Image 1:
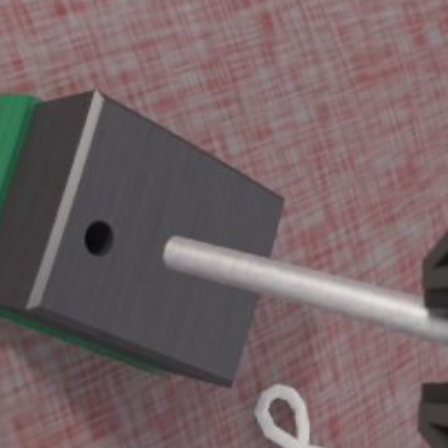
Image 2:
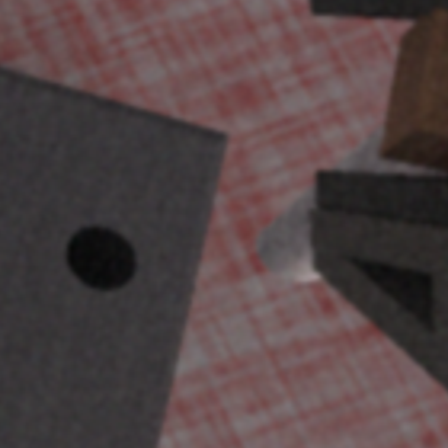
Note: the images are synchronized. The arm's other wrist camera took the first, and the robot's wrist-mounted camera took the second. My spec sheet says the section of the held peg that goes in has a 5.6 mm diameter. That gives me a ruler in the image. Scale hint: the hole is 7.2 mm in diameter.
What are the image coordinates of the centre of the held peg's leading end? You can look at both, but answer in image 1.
(172, 252)

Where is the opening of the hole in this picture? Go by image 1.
(99, 238)

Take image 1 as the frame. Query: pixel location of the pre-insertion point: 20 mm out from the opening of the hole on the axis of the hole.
(161, 241)

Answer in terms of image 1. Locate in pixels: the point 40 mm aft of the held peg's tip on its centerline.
(391, 310)

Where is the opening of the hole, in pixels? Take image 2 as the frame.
(101, 258)

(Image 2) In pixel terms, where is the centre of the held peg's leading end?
(293, 251)

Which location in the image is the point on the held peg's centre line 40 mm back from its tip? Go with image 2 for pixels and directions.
(406, 167)

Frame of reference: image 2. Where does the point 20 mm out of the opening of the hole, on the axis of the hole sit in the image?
(196, 264)

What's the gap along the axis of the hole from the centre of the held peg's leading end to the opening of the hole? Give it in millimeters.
28 mm

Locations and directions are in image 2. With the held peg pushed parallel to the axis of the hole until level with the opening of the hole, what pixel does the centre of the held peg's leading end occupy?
(139, 244)

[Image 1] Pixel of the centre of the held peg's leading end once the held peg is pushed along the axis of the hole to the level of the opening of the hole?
(82, 246)

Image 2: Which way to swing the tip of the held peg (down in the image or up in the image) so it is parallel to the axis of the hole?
up

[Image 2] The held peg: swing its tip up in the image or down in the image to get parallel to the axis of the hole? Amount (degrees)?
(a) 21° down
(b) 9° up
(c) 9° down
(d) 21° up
b

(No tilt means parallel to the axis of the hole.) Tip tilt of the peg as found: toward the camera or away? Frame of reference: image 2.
As found, the tip is tilted 18° away from the camera.

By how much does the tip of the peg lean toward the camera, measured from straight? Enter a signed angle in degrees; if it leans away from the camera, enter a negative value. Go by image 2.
-18°

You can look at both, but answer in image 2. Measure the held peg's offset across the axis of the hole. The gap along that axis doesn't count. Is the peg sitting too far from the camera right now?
Yes

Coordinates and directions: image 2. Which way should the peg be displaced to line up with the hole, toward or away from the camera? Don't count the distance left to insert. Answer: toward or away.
toward

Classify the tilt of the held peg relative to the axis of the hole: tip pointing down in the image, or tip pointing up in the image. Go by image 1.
up
